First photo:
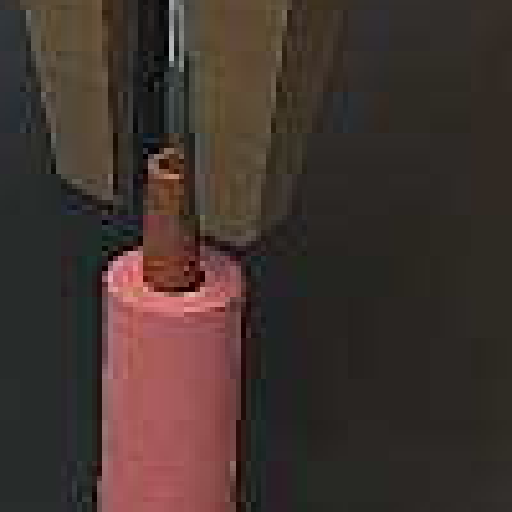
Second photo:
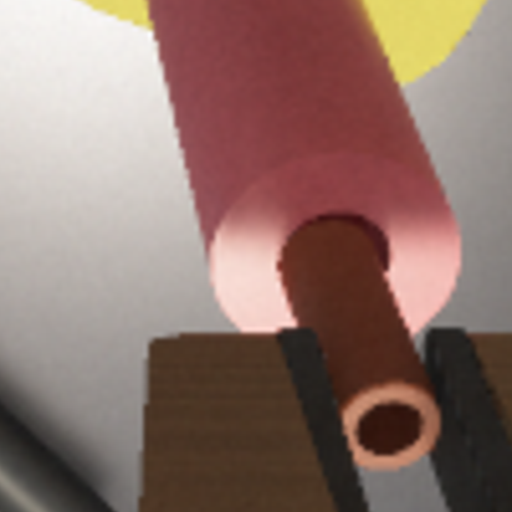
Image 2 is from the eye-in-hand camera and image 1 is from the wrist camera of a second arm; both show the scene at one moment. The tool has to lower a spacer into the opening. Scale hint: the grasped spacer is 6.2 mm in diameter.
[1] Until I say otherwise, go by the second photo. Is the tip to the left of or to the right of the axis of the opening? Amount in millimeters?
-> Left, 1 mm
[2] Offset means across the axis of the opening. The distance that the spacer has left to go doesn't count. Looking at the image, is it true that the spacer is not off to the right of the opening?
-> Yes
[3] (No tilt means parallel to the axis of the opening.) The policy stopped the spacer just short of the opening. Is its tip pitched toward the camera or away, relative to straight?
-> Its tip is pitched toward the camera.
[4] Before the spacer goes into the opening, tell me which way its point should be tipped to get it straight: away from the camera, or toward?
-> Away
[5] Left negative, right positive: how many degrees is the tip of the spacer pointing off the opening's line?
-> -2°
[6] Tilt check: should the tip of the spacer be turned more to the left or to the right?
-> right
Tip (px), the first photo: [170, 273]
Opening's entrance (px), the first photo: [174, 277]
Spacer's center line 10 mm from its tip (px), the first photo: [174, 198]
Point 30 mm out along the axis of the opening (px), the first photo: [182, 39]
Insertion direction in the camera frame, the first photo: [-0.07, 0.93, 0.37]
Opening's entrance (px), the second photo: [335, 258]
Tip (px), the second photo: [326, 262]
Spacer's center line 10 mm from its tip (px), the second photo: [368, 372]
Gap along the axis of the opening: 0 mm
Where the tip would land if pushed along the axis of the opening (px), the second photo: [325, 258]
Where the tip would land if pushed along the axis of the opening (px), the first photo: [169, 276]
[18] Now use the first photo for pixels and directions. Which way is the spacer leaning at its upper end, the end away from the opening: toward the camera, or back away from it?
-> Toward the camera
